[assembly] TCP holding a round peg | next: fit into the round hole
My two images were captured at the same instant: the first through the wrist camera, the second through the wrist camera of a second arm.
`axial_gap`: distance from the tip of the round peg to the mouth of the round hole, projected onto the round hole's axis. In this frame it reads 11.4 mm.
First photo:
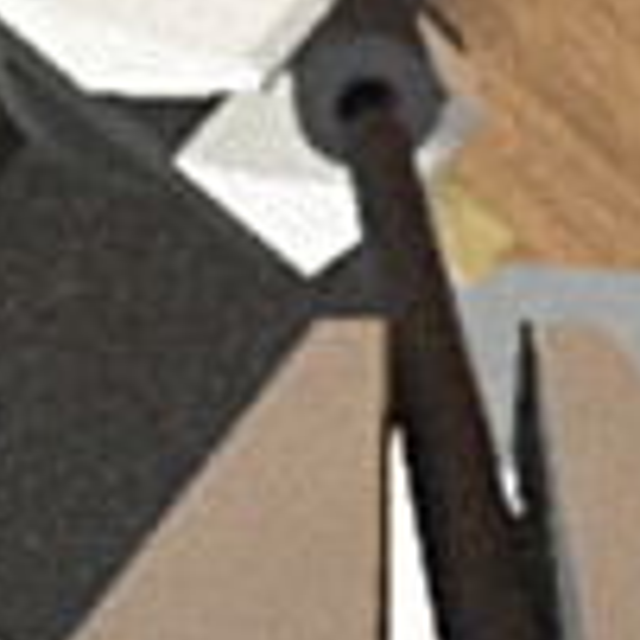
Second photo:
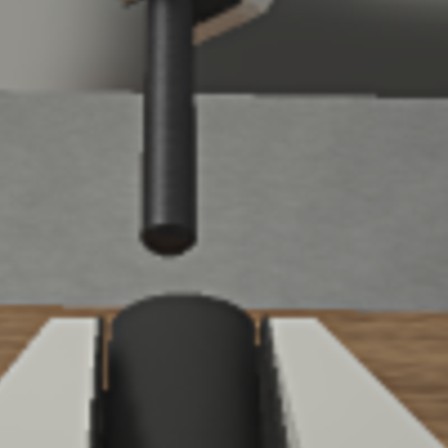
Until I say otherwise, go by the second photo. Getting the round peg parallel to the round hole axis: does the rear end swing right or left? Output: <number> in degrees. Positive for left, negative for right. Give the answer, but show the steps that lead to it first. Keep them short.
Tip at (168, 246)
30 mm back along its center line: (170, 60)
If it were straight, that would be at (169, 59)
The difference has a component of 0.5 px right
At about 7.37 px/mm, that's 0.5 / 7.37 = 0.1 mm
Its rear end leans asin(0.1 / 30) = 0° that way
So: 0

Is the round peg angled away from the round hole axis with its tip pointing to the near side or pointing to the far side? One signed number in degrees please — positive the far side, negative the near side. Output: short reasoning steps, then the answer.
Tip at (168, 246)
30 mm back along its center line: (170, 60)
If it were straight, that would be at (169, 59)
The difference has a component of 0.4 px to the far side
At about 5.03 px/mm, that's 0.4 / 5.03 = 0.1 mm
Its rear end leans asin(0.1 / 30) = 0° that way
So: 0

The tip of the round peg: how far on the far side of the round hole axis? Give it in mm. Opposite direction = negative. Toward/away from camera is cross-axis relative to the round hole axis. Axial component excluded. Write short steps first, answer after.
The second photo: tip at (168, 246), round hole at (182, 328)
The first photo: tip at (375, 136), round hole at (368, 105)
Let g be the gap along the axis, d the offset away from the second photo's camera, and s the offset to the right in the second photo
s ≈ -1.6 mm
In the second photo it looks 9.6 mm out along the axis: 0.88 g - 0.47 d = 9.6
In the first photo it looks 0.0 mm across the axis (right is positive): 0.85 d + 0.52 s = 0.0
Solving: g = 11.4 mm, d = 1.0 mm
So: 1.0
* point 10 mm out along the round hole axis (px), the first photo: (377, 147)
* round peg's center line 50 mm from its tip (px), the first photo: (447, 451)
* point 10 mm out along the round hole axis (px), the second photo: (182, 252)
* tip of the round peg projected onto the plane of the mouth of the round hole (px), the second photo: (168, 332)
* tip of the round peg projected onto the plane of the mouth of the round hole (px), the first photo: (364, 89)

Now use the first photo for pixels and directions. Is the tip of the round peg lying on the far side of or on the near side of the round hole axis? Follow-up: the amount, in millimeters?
near side, 1.9 mm

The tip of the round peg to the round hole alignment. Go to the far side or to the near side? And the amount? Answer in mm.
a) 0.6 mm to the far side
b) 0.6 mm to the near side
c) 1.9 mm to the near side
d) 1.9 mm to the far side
d
